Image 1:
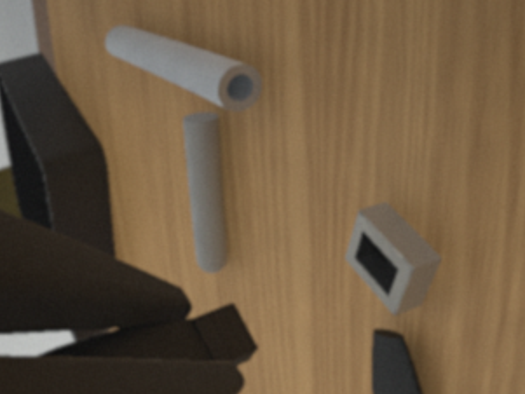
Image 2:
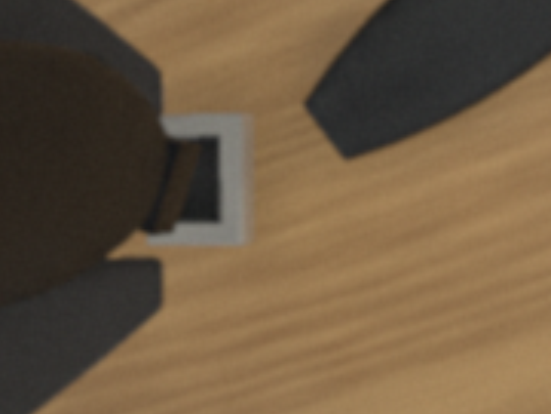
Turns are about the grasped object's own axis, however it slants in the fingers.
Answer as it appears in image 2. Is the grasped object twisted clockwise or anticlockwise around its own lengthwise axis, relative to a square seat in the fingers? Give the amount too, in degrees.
19° clockwise
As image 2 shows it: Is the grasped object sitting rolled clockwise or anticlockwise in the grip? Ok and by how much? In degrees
19° clockwise
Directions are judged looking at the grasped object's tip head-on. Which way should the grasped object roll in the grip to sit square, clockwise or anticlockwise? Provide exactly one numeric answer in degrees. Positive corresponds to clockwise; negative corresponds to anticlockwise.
19
